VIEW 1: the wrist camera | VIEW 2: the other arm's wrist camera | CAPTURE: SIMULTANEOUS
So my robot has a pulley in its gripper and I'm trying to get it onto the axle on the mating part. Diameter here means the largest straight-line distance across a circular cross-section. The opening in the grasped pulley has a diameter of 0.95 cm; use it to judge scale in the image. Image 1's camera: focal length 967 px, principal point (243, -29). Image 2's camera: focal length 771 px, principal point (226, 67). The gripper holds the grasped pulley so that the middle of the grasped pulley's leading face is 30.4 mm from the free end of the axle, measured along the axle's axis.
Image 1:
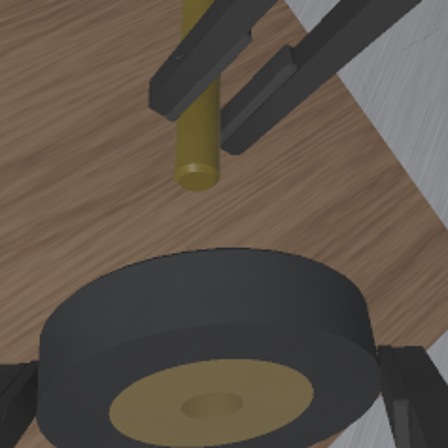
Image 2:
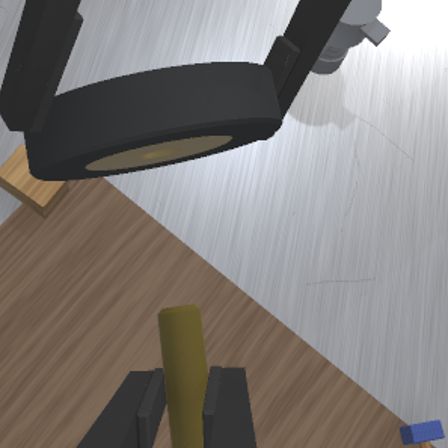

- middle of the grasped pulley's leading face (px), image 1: (205, 332)
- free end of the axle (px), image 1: (196, 181)
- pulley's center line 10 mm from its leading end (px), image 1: (211, 394)
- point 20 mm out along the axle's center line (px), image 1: (193, 282)
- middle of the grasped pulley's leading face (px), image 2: (159, 153)
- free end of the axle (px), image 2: (178, 306)
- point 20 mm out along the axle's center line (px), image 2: (166, 206)
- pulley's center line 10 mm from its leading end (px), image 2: (150, 107)
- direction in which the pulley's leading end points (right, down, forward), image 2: [0.21, 0.95, -0.21]
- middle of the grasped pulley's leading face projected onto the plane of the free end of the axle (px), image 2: (177, 306)
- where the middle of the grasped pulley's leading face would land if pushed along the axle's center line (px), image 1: (208, 171)

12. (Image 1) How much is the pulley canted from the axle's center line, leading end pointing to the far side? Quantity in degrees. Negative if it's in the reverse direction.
1.0

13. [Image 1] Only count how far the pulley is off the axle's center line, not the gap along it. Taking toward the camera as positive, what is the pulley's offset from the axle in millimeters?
3.3 mm

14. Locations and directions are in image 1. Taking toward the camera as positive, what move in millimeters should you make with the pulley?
-3.3 mm
